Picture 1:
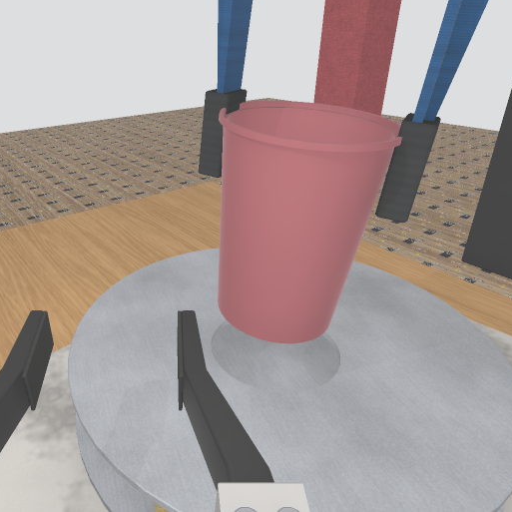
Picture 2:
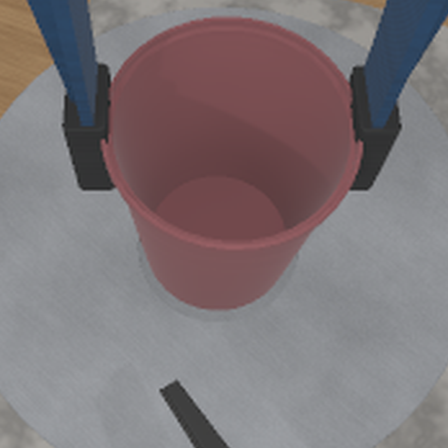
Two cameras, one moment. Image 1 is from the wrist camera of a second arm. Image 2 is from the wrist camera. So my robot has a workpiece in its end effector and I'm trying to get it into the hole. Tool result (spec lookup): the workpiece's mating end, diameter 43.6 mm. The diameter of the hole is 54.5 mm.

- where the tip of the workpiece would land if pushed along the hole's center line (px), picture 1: [268, 358]

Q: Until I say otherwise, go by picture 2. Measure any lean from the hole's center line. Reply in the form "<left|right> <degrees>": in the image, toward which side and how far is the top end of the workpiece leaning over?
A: right 5
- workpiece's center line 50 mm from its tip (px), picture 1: [295, 187]
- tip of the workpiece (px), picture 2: [217, 240]

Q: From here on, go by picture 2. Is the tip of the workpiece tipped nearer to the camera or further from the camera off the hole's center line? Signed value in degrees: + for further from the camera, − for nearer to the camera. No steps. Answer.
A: 1
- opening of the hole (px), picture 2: [218, 243]
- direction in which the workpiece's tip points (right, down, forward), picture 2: [0.00, 0.40, 0.92]

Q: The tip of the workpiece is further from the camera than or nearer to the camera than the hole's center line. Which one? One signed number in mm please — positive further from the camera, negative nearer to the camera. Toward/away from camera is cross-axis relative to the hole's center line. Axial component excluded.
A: -8.4
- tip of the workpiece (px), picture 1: [273, 306]
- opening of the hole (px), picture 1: [274, 346]
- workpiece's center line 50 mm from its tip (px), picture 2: [226, 169]
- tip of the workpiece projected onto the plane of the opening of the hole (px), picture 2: [220, 267]

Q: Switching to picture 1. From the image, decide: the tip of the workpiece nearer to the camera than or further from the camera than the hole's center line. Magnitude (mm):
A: nearer, 8.2 mm

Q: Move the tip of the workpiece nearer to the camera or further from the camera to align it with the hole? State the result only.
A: further
